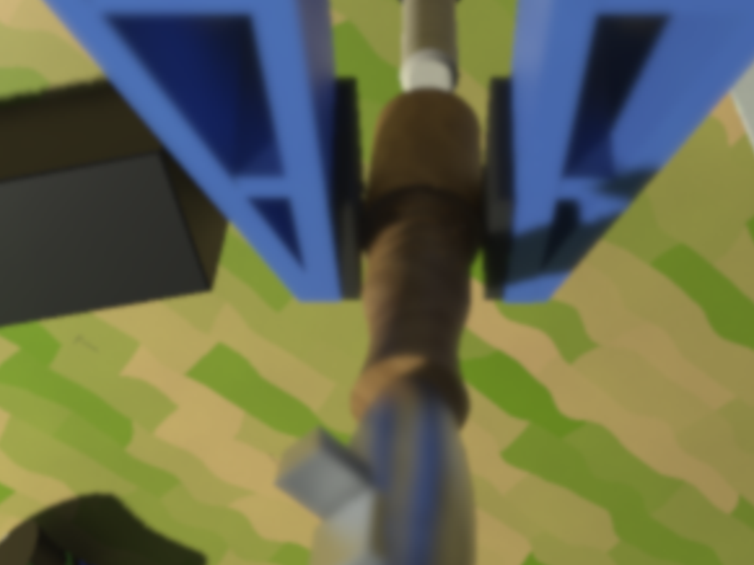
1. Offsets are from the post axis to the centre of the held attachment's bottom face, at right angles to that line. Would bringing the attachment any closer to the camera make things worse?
No
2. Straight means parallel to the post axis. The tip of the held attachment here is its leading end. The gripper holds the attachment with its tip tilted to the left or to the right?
The tip is tilted to the right.
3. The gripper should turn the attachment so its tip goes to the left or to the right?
So the tip goes to the left.
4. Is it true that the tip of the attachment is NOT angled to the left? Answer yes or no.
yes
